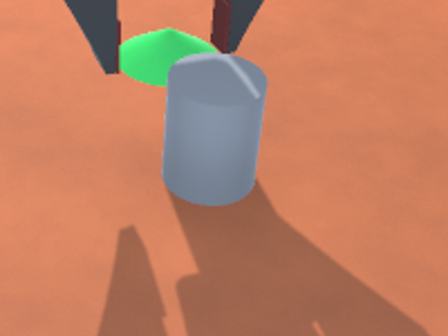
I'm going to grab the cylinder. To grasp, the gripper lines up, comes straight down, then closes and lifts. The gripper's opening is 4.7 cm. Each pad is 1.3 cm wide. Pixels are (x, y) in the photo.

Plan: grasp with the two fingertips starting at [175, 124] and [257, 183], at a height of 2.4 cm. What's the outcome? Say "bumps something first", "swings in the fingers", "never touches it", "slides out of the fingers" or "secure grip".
bumps something first
